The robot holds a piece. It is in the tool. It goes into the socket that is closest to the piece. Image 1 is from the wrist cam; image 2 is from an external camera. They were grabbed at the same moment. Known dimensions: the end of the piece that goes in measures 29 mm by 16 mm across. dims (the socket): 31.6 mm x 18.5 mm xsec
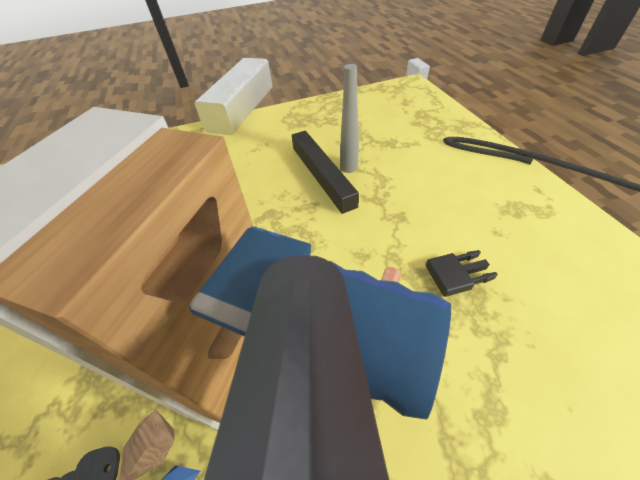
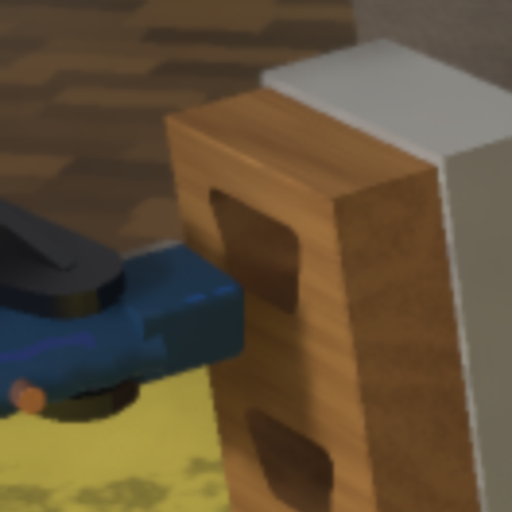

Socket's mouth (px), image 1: x=193, y=255
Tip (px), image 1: x=229, y=277
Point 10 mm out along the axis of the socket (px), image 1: x=225, y=264
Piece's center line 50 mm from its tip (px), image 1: x=409, y=344
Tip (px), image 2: x=214, y=300
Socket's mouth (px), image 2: x=259, y=254
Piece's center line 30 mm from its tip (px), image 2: x=52, y=347
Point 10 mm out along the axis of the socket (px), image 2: x=208, y=270
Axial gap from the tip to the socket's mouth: 9.6 mm
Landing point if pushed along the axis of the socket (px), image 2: x=262, y=285
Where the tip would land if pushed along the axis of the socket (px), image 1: x=200, y=269
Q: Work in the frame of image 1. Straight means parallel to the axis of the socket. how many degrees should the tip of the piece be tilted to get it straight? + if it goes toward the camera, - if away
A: +2°
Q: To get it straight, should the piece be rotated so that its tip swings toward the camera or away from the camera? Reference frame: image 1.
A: Toward the camera
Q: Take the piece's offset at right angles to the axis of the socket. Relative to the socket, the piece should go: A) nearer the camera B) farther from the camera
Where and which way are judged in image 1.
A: A
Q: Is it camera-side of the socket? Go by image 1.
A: No.
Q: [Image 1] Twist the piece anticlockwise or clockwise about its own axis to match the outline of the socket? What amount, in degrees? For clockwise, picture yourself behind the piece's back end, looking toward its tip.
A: Anticlockwise, 1°
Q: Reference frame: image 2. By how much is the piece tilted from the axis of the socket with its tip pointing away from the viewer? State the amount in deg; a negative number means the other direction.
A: -4
